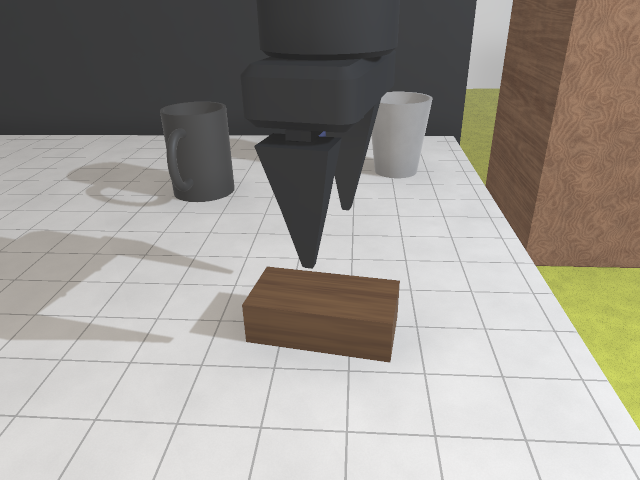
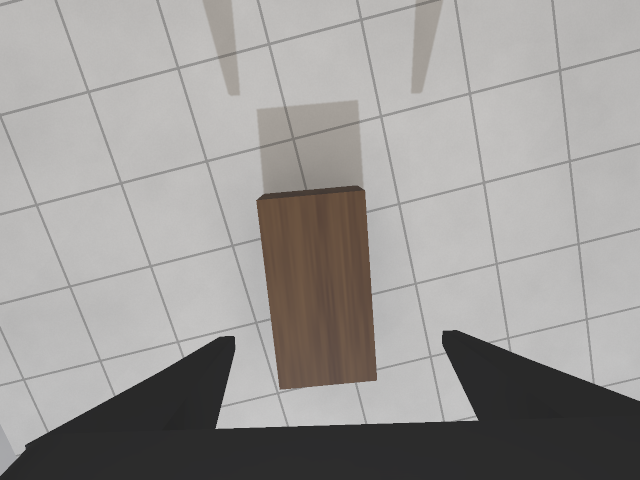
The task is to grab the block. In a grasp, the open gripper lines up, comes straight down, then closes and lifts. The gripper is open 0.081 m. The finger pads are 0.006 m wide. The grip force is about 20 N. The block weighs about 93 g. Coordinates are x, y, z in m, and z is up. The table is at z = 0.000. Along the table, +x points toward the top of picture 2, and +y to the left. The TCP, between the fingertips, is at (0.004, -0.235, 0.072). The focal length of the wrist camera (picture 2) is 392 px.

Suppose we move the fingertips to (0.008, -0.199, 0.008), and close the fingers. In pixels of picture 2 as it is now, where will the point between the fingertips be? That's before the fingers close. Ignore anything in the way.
(264, 280)

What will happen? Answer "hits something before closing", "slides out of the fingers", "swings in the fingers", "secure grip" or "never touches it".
hits something before closing
